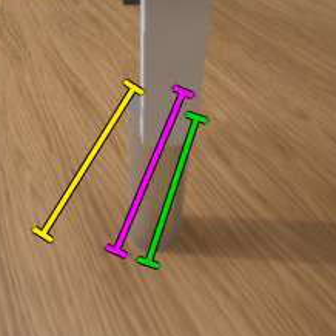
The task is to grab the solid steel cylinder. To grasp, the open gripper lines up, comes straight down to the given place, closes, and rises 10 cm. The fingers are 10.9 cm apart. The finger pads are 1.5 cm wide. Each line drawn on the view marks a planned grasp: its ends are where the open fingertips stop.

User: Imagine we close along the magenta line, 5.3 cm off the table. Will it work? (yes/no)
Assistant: yes
